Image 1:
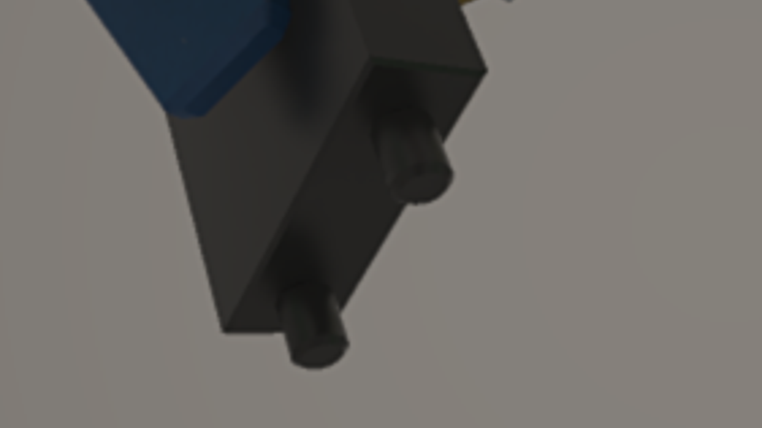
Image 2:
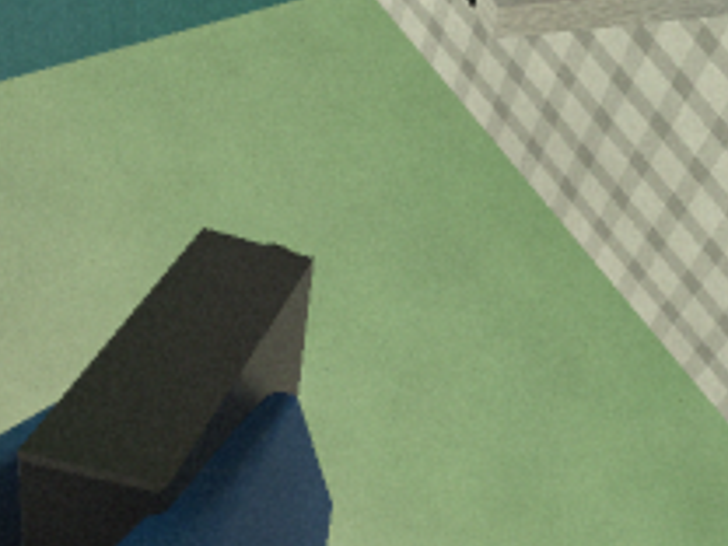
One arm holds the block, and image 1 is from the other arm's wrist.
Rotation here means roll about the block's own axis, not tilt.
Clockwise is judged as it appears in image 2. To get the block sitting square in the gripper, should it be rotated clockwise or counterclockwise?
Counterclockwise

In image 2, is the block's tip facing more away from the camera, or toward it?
Away

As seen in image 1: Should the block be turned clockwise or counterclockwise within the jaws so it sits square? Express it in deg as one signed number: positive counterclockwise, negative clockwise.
-19.5

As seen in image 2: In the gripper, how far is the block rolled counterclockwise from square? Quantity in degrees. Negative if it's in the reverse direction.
-19.5
